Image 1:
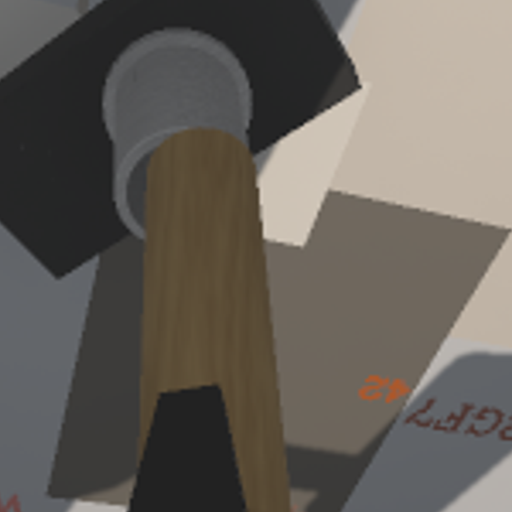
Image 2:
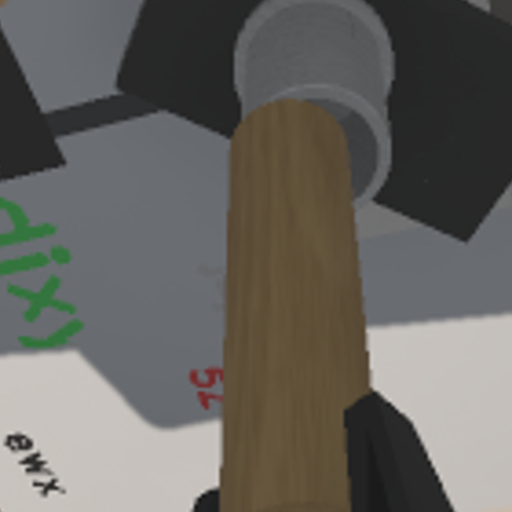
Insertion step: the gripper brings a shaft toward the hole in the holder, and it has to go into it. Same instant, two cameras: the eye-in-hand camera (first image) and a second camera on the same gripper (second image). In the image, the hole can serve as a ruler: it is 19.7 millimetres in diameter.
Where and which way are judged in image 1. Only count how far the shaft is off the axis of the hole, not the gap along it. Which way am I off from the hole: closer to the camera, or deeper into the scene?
Closer to the camera.
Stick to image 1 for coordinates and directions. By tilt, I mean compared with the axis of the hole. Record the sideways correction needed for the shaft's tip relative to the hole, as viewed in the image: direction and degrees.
Left, 2.2°
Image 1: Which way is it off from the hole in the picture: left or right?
Right
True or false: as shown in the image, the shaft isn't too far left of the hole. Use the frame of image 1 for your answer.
True
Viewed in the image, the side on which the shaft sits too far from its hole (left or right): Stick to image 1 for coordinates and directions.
Right
